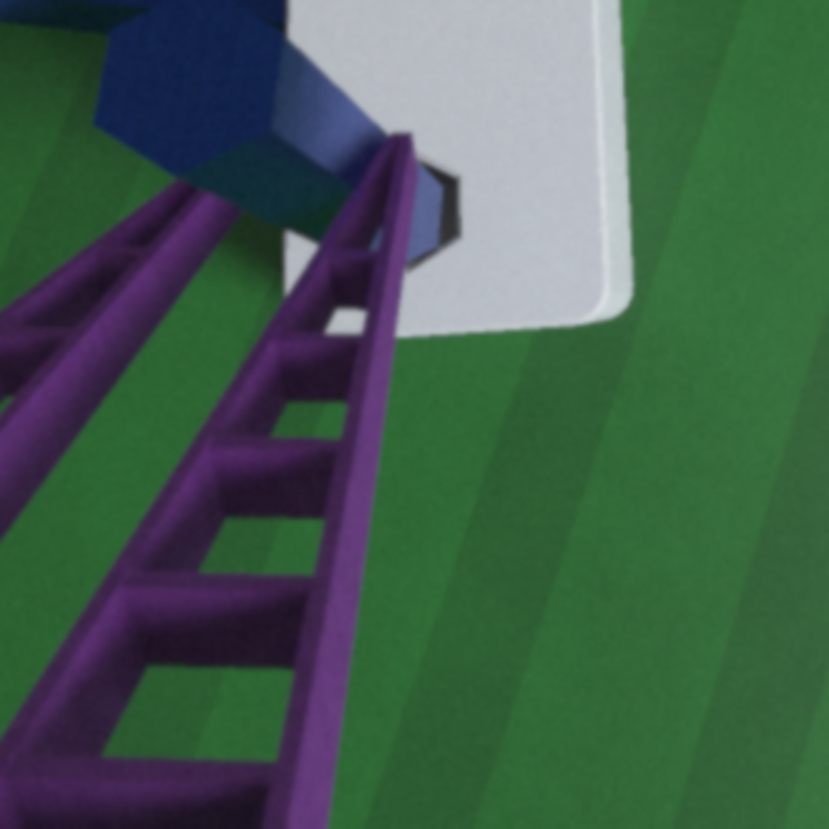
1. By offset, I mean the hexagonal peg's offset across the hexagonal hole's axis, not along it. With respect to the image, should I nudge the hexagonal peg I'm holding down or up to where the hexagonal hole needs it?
up
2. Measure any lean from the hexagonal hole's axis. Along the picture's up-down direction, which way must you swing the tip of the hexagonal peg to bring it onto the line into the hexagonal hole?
Upward
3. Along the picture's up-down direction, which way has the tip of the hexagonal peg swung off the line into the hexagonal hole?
Downward
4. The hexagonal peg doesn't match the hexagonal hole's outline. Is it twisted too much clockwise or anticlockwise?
clockwise
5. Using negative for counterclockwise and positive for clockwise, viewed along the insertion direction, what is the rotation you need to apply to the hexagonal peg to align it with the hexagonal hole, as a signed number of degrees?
-5°
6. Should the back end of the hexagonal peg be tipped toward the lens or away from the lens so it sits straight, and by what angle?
Away from the lens, 3°
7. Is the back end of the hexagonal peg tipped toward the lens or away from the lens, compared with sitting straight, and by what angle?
Toward the lens, 3°
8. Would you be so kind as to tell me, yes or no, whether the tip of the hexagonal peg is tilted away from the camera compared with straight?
Yes
